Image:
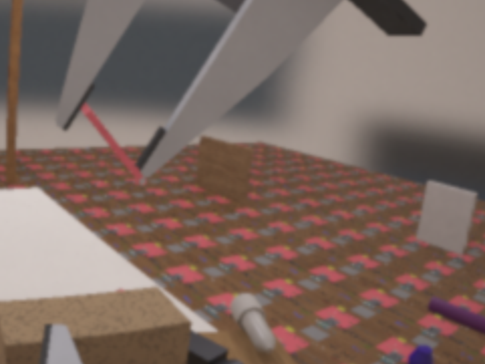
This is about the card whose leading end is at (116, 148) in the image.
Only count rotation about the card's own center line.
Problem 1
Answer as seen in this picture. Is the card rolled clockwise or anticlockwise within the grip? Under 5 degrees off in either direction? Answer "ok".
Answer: Clockwise

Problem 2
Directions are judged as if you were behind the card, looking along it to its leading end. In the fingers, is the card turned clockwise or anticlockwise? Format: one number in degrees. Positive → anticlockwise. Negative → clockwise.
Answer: 20

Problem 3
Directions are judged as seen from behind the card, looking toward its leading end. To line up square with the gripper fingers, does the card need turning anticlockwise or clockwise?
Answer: Clockwise
